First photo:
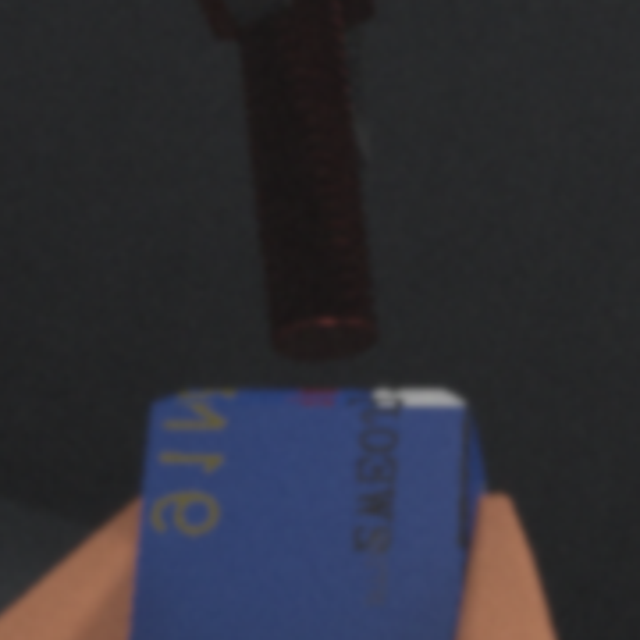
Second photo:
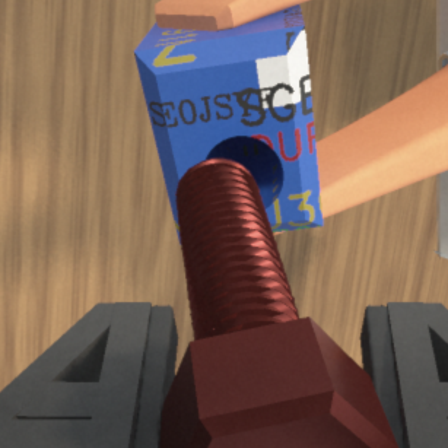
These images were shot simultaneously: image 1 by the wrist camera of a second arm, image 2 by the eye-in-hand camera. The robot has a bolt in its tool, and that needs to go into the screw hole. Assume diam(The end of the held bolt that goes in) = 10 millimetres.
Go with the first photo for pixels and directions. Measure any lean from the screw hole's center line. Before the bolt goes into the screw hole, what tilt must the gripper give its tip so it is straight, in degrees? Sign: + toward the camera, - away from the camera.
+7°
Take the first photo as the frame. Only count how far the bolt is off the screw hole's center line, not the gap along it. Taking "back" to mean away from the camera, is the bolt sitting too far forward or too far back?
too far back
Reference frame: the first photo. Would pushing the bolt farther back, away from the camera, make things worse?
Yes
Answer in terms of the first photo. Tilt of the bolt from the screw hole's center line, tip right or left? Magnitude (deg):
right, 10°
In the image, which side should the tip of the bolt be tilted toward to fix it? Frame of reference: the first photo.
Left
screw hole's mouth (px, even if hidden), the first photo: (294, 429)
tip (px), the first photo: (325, 344)
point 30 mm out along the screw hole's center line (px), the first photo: (318, 128)
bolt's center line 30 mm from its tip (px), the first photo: (290, 34)
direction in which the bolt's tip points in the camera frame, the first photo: [0.13, 0.98, -0.16]
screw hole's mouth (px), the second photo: (242, 177)
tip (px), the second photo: (216, 195)
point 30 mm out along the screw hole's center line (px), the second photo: (232, 294)
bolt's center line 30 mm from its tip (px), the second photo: (257, 372)
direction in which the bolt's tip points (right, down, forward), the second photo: [-0.17, -0.69, 0.71]
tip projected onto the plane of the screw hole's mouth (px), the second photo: (221, 167)
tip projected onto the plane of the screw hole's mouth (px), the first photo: (318, 441)
